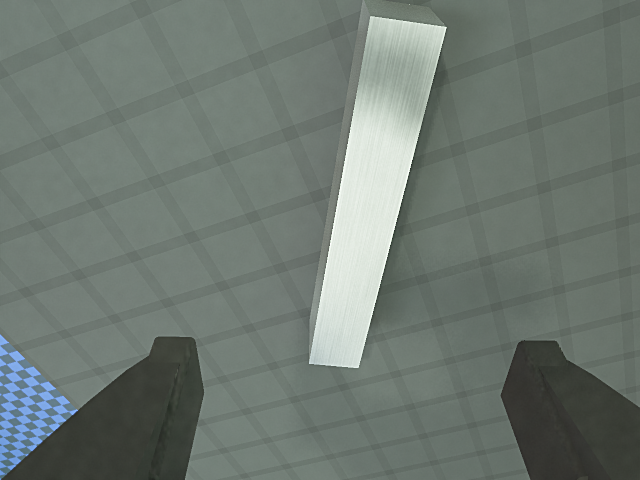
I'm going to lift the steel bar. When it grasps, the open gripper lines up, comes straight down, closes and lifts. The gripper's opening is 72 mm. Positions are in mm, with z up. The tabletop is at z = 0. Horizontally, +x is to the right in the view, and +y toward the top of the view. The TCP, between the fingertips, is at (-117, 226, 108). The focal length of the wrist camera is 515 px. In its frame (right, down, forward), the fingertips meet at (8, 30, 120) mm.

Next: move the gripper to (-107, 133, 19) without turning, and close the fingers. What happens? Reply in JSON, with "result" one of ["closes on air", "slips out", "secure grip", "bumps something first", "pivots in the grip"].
{"result": "pivots in the grip"}

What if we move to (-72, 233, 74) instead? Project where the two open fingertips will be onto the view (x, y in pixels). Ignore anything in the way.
(378, 255) and (633, 258)

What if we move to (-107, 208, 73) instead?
(258, 318) and (491, 320)

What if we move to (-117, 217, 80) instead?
(222, 313) and (471, 316)

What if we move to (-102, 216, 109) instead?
(263, 396) and (558, 399)

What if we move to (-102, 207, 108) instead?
(265, 416) and (548, 418)

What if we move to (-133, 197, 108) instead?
(152, 440) and (423, 442)

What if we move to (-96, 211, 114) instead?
(288, 429) and (586, 432)
